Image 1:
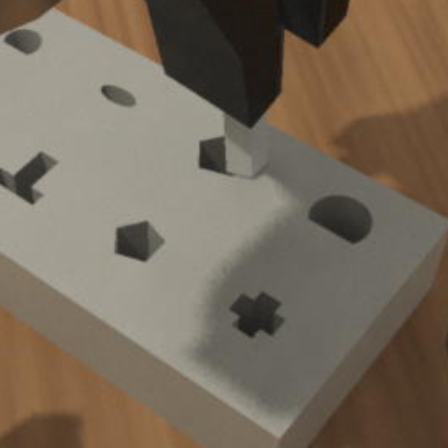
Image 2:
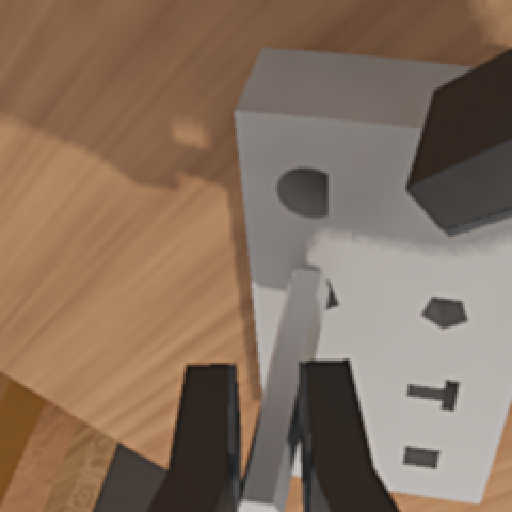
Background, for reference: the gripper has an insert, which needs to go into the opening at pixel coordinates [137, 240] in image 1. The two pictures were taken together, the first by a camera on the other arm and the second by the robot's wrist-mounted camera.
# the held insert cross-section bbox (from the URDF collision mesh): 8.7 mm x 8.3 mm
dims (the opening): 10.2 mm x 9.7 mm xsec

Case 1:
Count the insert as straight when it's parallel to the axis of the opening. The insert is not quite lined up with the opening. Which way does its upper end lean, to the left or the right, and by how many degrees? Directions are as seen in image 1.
To the left, 4°

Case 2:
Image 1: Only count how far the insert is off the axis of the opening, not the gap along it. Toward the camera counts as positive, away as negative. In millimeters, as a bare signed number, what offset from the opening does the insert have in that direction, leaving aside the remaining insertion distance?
-20

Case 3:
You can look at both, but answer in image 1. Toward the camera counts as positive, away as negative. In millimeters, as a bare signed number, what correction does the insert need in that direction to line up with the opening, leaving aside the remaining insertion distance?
20

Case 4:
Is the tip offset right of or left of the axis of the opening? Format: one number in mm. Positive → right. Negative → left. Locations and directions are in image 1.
21

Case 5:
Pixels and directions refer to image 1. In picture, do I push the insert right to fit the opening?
No

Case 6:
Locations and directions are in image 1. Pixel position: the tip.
(245, 162)

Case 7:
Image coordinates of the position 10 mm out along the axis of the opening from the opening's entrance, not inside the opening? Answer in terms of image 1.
(136, 207)

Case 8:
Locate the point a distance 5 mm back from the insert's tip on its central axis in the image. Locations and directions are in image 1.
(244, 145)

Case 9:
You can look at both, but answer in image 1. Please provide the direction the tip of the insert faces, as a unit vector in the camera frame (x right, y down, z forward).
[0.10, 0.62, 0.78]

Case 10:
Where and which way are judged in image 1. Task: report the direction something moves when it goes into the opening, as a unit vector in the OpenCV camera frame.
[0.02, 0.59, 0.80]

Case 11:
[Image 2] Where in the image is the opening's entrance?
(445, 313)

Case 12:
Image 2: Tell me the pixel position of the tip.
(308, 280)

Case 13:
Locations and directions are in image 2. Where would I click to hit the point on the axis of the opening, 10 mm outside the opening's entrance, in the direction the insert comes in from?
(440, 349)

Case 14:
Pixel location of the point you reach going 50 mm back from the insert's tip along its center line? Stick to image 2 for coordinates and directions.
(261, 499)

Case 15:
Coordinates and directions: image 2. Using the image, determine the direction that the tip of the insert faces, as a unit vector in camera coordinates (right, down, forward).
[0.20, -0.82, 0.53]

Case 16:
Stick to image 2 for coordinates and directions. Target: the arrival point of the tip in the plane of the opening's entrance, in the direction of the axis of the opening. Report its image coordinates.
(309, 278)

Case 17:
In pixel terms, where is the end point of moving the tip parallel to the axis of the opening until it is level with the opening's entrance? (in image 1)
(245, 164)

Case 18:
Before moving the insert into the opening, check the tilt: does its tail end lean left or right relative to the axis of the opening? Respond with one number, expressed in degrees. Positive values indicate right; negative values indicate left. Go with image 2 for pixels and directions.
1

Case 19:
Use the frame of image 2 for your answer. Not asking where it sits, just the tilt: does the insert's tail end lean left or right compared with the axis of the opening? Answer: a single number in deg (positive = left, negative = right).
-1
